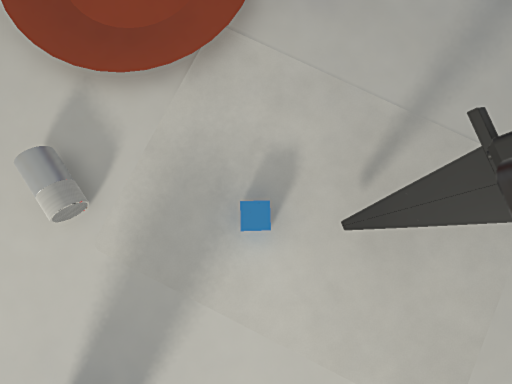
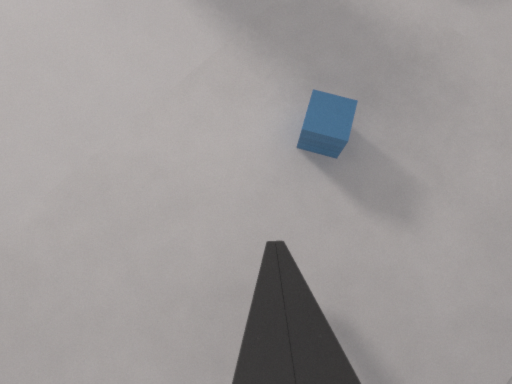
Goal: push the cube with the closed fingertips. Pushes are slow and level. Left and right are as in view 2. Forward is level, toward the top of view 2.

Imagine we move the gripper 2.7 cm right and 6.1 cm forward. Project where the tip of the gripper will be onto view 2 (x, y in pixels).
(321, 134)

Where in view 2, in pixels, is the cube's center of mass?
(325, 125)

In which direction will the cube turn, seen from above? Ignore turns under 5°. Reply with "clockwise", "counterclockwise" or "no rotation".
no rotation

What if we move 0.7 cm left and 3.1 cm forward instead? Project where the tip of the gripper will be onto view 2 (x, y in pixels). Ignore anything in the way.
(260, 186)

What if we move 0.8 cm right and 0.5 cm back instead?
(291, 256)
